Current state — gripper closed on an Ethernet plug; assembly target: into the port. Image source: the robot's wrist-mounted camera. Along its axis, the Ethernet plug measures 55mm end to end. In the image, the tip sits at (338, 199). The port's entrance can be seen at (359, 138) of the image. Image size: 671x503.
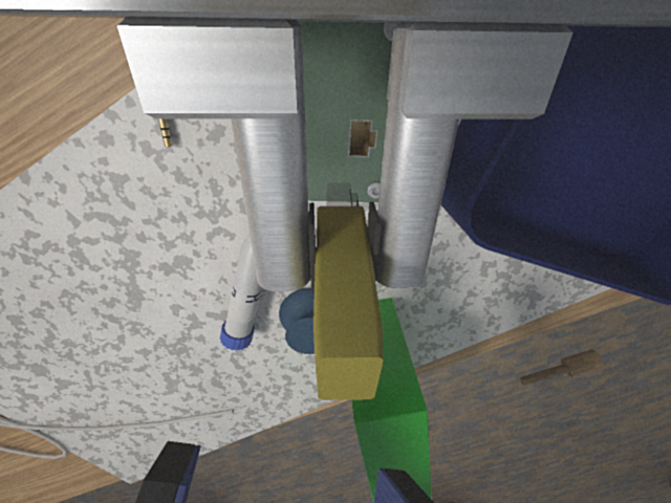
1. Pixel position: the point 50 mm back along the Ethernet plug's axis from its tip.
(346, 353)
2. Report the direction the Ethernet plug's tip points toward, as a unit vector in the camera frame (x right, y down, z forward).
[-0.02, -0.68, 0.73]
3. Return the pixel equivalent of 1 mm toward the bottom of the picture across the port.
2.9
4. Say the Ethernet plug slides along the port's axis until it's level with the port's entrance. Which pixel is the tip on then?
(334, 171)
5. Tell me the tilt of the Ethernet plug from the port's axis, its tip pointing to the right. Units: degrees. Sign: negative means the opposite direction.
1
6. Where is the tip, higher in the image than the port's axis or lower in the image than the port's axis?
Lower
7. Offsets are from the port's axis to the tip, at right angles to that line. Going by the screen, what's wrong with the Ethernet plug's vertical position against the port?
It's low
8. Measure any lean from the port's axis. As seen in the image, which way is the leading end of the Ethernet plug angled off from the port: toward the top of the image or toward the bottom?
top
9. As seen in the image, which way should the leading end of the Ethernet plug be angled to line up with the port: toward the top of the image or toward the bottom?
bottom
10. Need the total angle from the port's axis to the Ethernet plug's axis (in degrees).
13 degrees
